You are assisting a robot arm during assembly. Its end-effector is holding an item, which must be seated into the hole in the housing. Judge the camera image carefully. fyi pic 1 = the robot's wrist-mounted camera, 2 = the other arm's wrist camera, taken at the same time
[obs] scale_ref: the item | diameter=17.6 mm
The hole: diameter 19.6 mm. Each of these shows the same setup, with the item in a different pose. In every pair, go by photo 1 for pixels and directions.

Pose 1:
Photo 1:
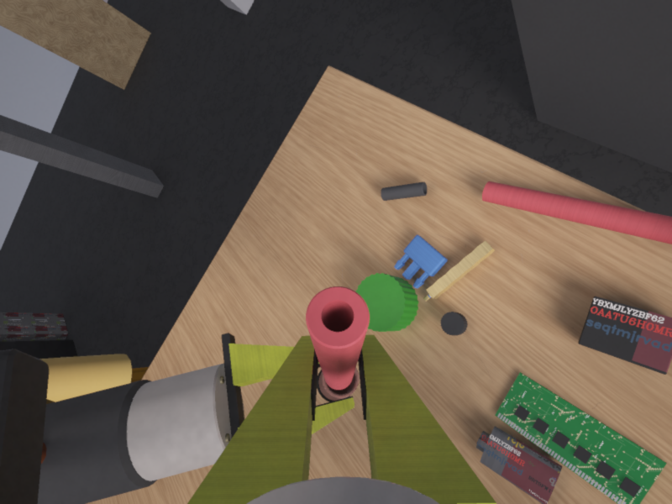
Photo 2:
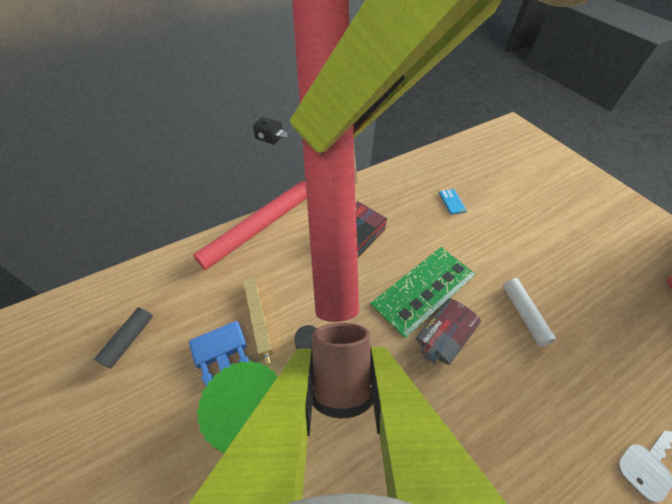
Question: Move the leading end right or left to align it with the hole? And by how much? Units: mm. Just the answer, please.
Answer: Right, 2.7 mm
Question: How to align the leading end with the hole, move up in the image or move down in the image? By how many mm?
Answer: Down, 0.7 mm
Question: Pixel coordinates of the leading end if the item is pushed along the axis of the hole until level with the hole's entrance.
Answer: (336, 376)
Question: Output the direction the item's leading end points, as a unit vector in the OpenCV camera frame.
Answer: [0.00, 0.44, 0.90]

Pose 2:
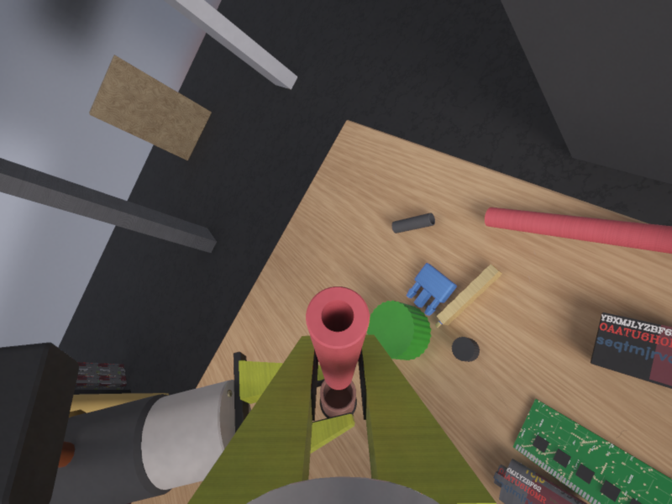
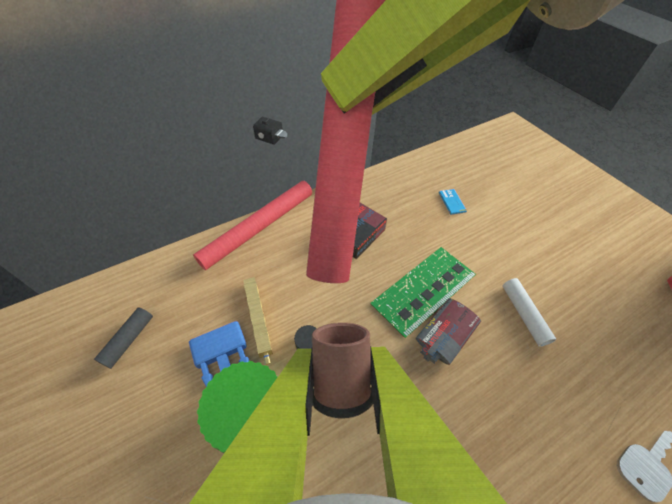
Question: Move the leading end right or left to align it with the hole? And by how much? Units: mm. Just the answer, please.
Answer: Left, 0.4 mm
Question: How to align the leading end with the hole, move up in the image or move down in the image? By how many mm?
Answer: Down, 5.0 mm
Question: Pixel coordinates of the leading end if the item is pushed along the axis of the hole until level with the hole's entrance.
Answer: (338, 384)
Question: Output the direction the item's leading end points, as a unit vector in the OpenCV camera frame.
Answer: [0.00, 0.44, 0.90]

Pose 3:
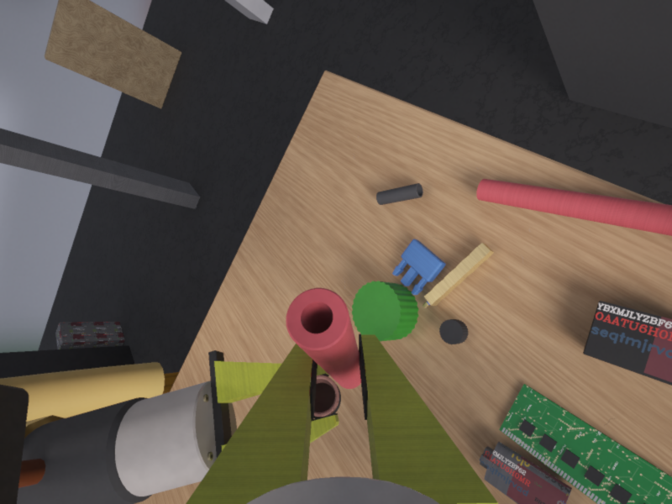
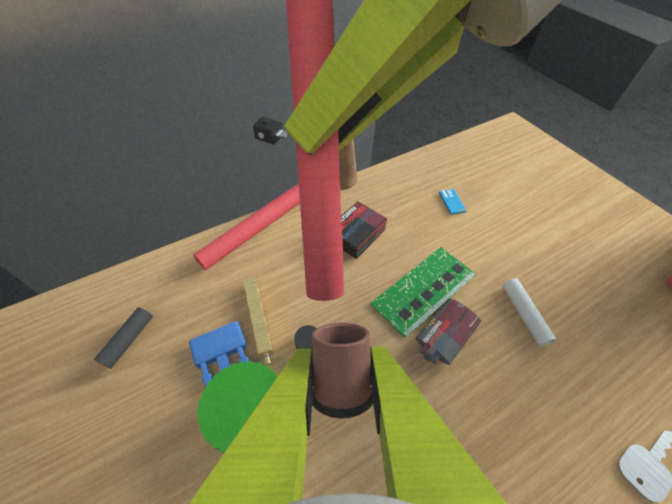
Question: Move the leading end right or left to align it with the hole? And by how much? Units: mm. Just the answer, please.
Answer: Left, 18.3 mm
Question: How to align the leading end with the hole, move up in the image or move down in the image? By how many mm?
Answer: Down, 11.5 mm
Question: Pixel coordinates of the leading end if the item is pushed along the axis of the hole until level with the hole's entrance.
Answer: (349, 375)
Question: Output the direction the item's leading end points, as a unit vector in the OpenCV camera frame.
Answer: [0.09, 0.43, 0.90]

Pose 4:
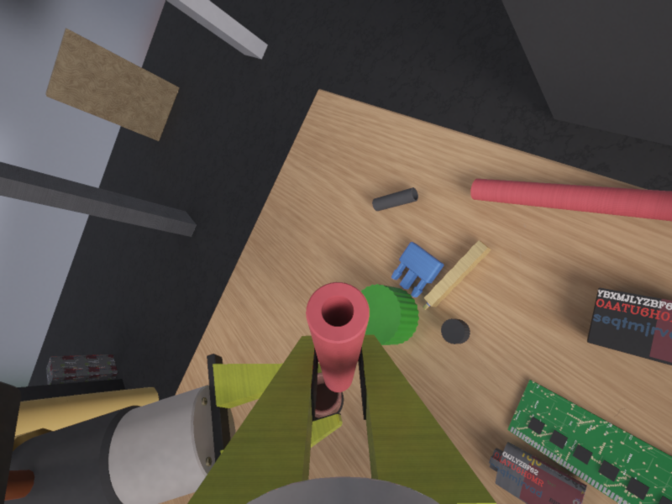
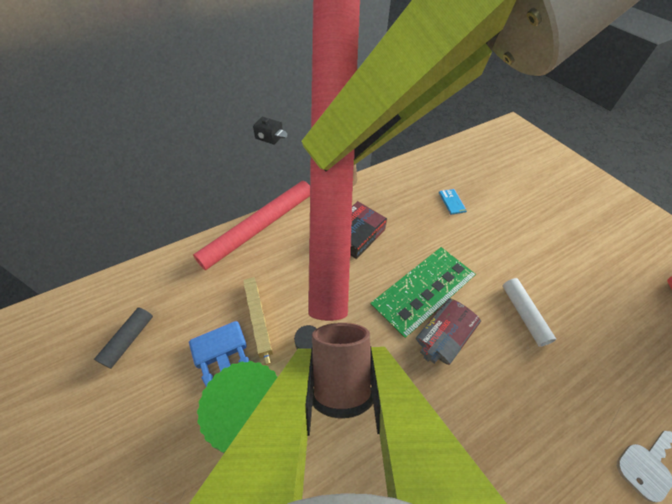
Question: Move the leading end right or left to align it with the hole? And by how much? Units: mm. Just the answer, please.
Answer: Left, 10.0 mm
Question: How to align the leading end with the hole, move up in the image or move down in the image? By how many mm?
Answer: Down, 8.5 mm
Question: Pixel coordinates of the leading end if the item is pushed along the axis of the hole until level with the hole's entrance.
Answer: (338, 378)
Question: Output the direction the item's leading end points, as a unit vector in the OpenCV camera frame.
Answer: [0.00, 0.46, 0.89]
